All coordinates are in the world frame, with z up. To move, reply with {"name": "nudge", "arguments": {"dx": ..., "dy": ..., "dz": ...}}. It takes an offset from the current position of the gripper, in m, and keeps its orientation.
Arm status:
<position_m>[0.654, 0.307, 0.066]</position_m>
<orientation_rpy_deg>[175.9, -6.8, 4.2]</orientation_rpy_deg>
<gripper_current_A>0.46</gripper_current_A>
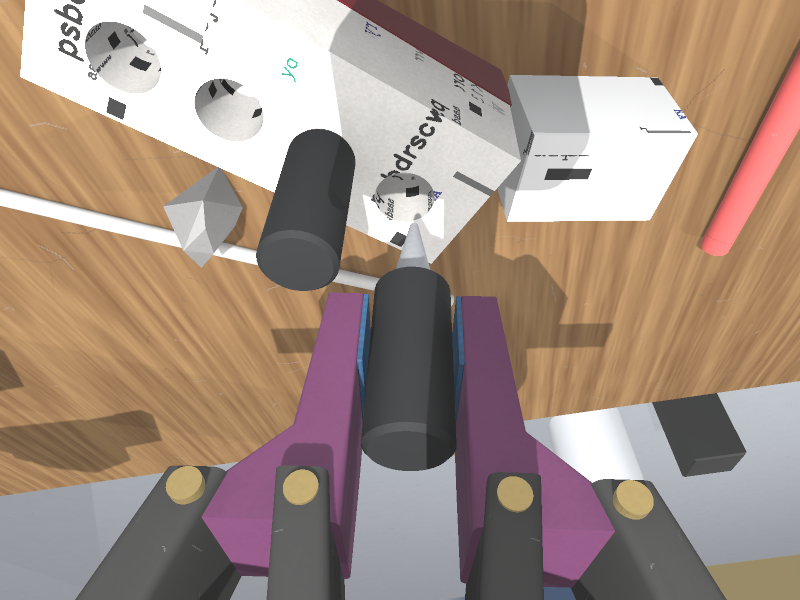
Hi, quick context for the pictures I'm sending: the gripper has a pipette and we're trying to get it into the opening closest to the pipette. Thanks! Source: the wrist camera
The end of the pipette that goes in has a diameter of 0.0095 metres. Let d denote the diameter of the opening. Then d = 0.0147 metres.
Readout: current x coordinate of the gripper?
0.654 m
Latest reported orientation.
[175.9, -6.8, 4.2]
